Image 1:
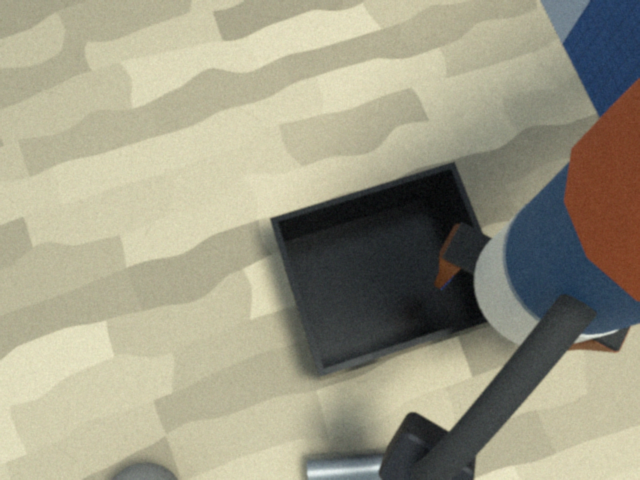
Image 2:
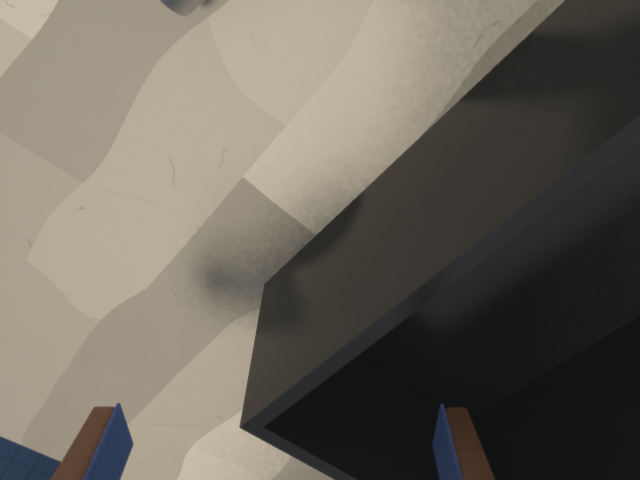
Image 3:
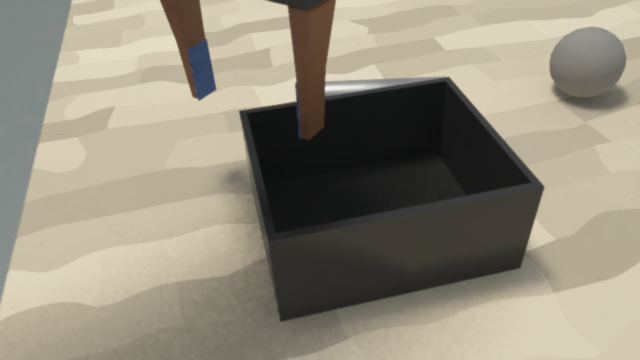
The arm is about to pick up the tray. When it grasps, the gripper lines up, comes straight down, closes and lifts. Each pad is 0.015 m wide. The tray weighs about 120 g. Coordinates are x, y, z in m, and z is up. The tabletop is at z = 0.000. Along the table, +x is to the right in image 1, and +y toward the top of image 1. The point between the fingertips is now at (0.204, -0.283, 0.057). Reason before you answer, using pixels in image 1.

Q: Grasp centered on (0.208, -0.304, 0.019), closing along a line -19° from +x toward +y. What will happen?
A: Open fingertips: (440, 331) and (544, 367)
Their height above the table: 0.019 m
Way in: a finger hits the tray at (448, 328).
Answer: A finger hits the tray on the way in.
